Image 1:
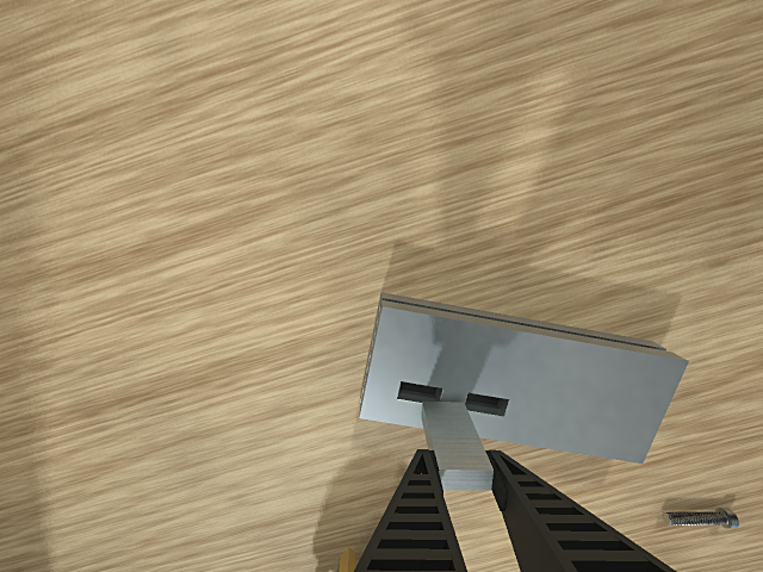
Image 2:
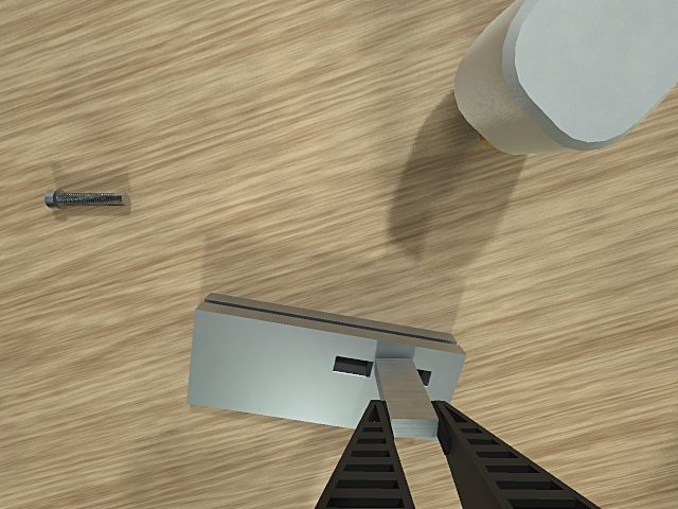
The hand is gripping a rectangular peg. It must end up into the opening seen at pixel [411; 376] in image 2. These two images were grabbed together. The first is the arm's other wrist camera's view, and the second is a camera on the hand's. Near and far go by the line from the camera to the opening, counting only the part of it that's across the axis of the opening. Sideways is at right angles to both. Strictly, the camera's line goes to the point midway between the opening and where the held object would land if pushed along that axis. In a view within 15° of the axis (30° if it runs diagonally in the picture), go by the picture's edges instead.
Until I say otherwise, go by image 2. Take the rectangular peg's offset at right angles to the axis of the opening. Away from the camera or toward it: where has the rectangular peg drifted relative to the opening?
Toward it
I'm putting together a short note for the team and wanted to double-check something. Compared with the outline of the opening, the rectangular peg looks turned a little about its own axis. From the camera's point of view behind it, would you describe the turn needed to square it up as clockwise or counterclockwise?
Clockwise
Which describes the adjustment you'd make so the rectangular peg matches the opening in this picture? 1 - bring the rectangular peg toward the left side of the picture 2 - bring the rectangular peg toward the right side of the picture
2
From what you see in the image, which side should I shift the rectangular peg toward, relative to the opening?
The right
